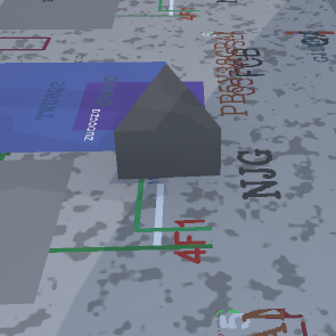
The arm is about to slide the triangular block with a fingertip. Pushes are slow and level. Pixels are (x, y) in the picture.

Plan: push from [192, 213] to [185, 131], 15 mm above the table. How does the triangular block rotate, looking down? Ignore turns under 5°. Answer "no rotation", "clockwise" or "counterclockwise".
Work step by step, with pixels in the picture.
In the picture, it goes mostly up.
The center of mass is at [168, 127]. Projected to the push's height, it's at [167, 120].
The push's line passes right of the center of mass.
Pushing up, right of the center of mass, turns it counterclockwise.
Answer: counterclockwise
